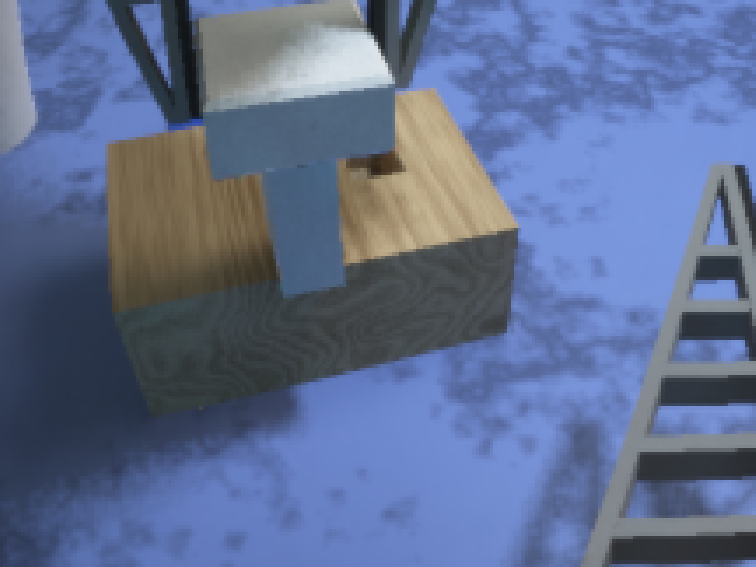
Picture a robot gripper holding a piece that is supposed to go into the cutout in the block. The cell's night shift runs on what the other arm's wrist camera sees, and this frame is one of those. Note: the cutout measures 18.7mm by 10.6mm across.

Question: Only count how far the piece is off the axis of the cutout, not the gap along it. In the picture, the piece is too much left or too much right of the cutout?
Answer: Too much left
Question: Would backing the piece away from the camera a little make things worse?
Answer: No
